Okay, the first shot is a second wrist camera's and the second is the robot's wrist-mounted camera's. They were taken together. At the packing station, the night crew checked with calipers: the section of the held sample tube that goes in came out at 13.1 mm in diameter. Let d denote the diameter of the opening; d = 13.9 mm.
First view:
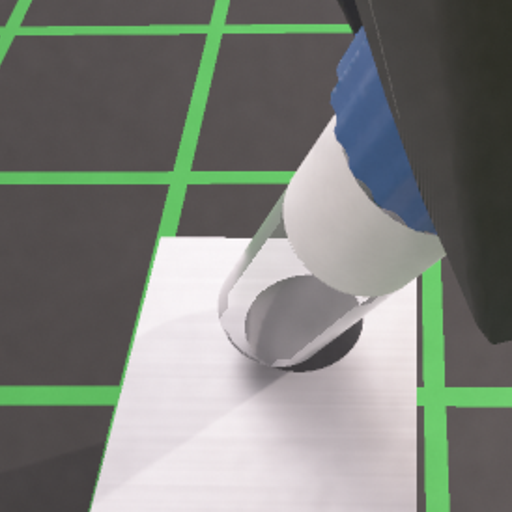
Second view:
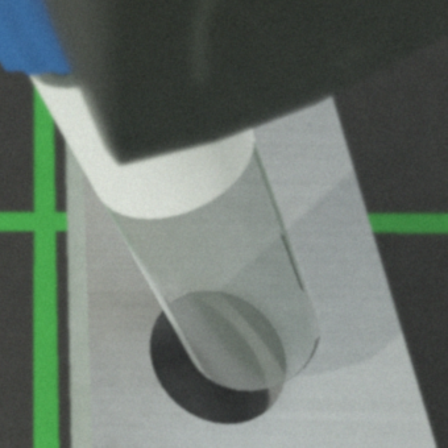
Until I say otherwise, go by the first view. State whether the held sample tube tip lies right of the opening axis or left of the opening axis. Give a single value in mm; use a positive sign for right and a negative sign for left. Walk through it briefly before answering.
Tip at [273, 312], opening at [304, 321]
Gap along the axis ≈ 3.1 mm
Pushed straight in, it lands at [277, 327]
Its miss has a component of 27.5 px left
Scale that way ≈ 8.63 px/mm
Offset = 27.5 / 8.63 = 3.2 mm
Answer: -3.2
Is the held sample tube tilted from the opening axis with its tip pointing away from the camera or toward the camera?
Away
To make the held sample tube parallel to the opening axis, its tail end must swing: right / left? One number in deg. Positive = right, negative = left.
-20
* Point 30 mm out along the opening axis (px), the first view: [266, 121]
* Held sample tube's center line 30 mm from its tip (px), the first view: [378, 201]
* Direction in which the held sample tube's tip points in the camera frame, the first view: [-0.40, 0.29, 0.87]
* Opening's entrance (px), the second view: [217, 353]
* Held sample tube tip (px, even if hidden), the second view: [253, 334]
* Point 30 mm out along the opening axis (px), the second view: [308, 210]
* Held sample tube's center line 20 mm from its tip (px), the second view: [192, 203]
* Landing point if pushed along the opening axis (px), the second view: [245, 345]
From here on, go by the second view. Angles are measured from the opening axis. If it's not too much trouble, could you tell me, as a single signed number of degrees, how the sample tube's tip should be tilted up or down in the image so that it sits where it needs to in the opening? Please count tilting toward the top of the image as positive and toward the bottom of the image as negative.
+15°
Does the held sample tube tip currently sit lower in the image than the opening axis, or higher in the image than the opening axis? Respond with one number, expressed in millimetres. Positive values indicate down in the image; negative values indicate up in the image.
-0.9
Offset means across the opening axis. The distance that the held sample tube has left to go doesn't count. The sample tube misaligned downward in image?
No
